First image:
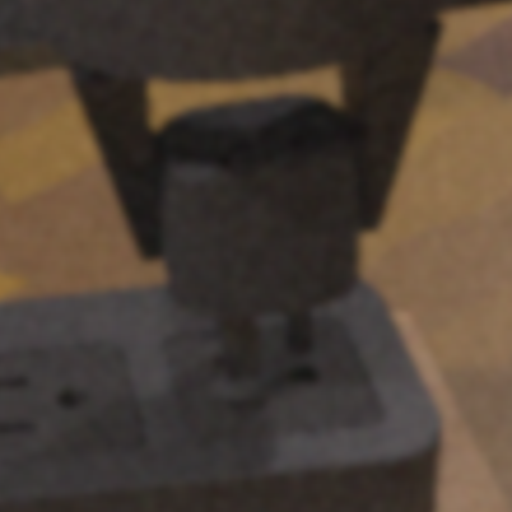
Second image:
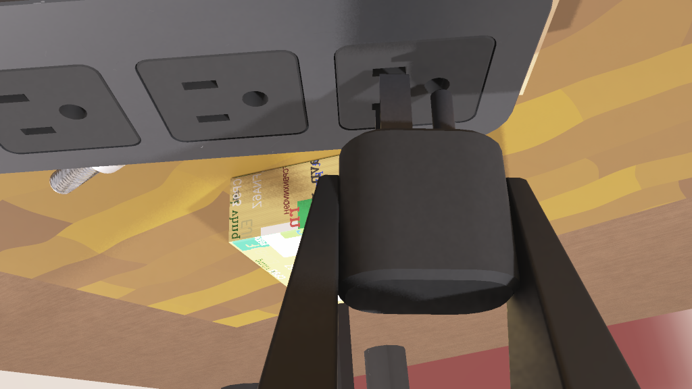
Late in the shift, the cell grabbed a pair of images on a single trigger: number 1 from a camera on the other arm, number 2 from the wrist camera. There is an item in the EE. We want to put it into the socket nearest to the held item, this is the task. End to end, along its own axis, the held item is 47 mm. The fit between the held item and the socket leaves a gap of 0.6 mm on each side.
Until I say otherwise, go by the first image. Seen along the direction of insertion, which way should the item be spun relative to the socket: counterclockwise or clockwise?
It should be spun counterclockwise.

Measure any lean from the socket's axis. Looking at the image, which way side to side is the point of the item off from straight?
Right

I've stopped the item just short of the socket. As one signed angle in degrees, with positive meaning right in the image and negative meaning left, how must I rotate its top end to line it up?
4°

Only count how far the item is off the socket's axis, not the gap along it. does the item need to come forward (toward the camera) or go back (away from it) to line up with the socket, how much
forward, 2.5 mm

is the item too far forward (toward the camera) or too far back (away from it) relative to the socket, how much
too far back, 2.5 mm

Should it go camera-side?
Yes.
